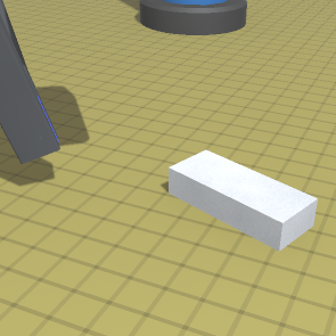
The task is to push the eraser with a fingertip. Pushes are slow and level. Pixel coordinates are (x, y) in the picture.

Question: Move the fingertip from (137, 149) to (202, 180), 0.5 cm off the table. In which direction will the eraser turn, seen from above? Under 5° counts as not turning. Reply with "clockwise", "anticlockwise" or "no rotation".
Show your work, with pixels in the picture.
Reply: In the picture, it goes mostly right.
The center of mass is at (239, 195).
The push's line passes through the center of mass.
Pushing right, through the center of mass, slides it with almost no turn.
Answer: no rotation
